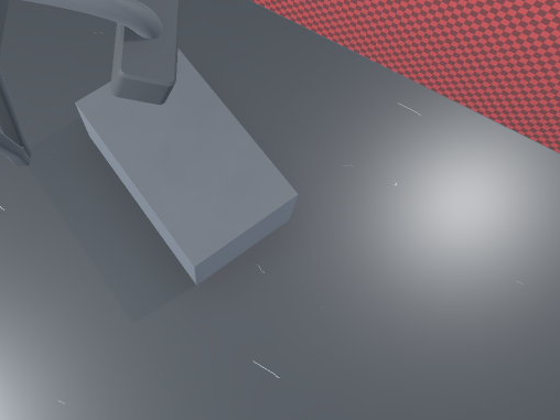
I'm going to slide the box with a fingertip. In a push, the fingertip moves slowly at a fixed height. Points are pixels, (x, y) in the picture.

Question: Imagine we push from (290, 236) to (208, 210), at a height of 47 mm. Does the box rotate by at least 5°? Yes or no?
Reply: Yes
